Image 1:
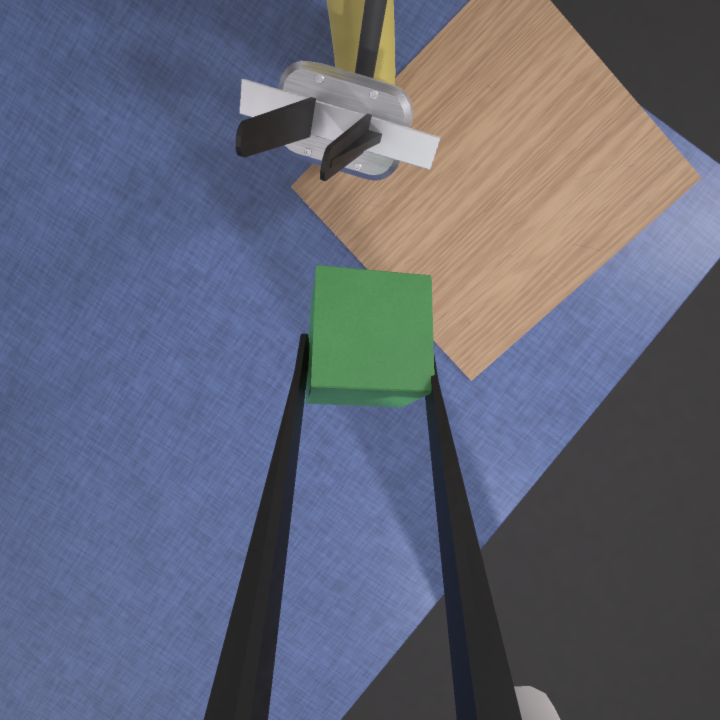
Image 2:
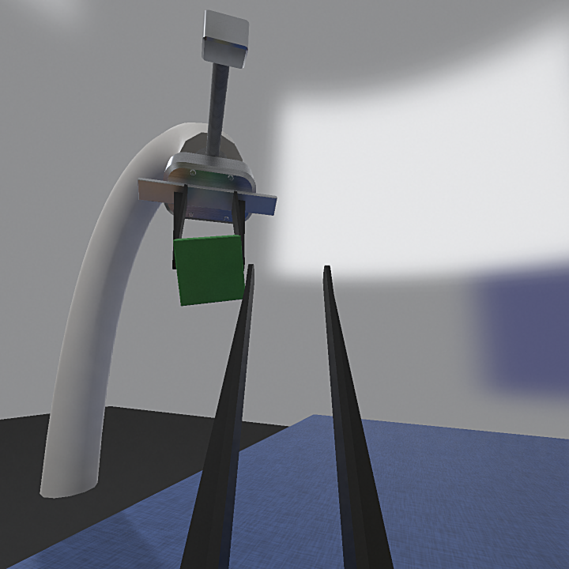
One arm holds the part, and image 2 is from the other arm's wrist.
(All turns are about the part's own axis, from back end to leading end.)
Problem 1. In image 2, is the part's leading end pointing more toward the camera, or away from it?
Toward
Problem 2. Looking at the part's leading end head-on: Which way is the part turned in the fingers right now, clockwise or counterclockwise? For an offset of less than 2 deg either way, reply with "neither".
Counterclockwise
